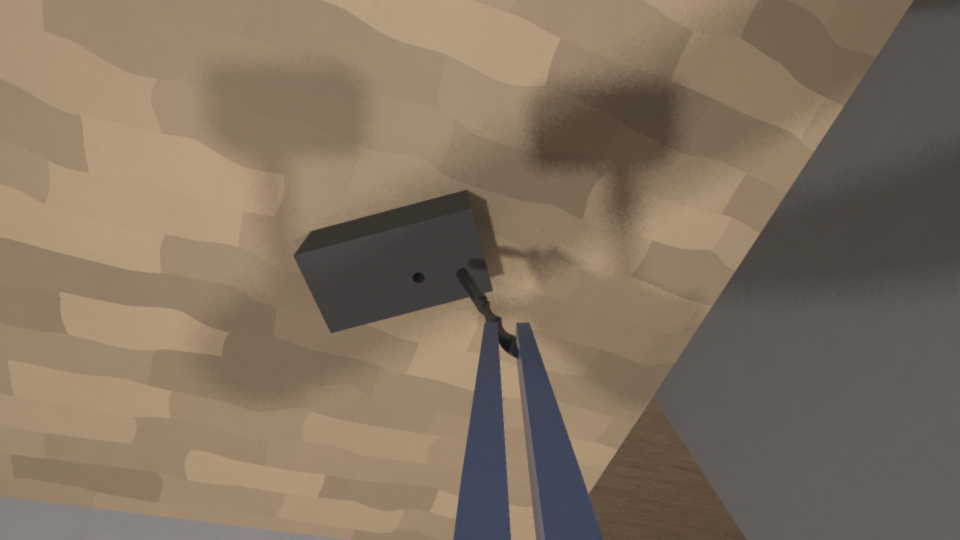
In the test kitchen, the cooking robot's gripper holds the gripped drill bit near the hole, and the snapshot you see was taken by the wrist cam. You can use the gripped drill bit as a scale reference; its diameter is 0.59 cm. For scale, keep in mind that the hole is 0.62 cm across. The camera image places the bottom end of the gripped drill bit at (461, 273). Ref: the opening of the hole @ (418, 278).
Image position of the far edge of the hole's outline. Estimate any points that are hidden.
(418, 283)
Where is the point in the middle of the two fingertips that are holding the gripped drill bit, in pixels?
(506, 331)
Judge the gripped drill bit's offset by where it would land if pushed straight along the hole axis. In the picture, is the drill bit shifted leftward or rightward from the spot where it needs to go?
It's shifted rightward.
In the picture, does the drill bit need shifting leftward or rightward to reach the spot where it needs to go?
It needs shifting leftward.
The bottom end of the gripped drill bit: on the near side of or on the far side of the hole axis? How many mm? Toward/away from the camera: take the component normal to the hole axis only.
12 mm to the near side
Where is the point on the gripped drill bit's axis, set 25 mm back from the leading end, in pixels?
(475, 293)
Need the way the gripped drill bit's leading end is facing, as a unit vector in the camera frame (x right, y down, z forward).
[-0.27, -0.33, 0.91]
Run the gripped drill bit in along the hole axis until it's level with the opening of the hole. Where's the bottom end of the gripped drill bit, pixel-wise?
(459, 256)
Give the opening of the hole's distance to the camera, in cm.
22.8 cm
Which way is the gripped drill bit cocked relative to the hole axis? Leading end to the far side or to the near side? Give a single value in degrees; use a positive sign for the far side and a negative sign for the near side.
+6
